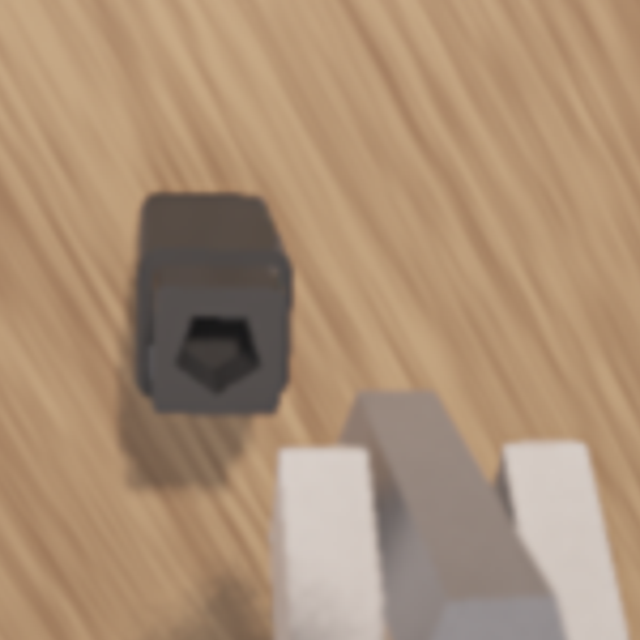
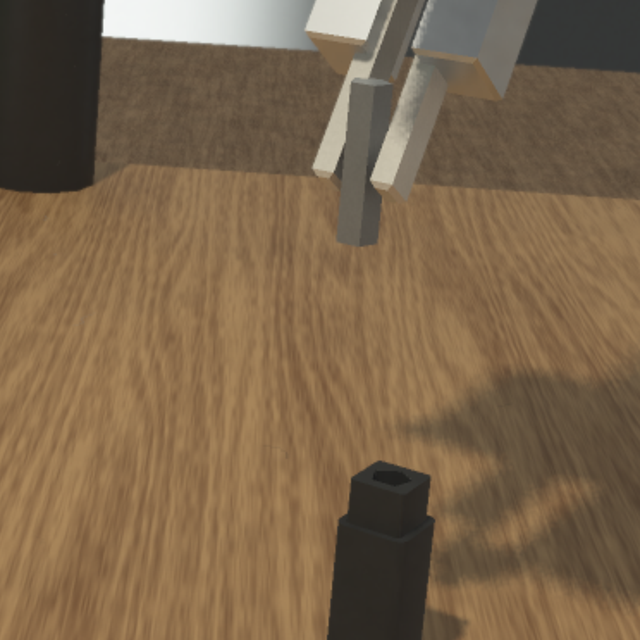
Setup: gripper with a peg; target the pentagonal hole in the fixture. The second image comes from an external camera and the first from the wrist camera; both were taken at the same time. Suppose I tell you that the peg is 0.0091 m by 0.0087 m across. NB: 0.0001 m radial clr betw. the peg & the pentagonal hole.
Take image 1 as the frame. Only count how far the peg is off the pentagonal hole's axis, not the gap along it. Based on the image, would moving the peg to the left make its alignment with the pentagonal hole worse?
No

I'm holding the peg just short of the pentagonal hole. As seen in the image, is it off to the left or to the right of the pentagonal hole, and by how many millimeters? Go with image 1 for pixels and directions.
To the right, 12.3 mm

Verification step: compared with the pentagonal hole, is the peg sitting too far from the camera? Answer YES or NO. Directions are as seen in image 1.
NO

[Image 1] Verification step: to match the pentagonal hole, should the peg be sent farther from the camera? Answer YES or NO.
YES
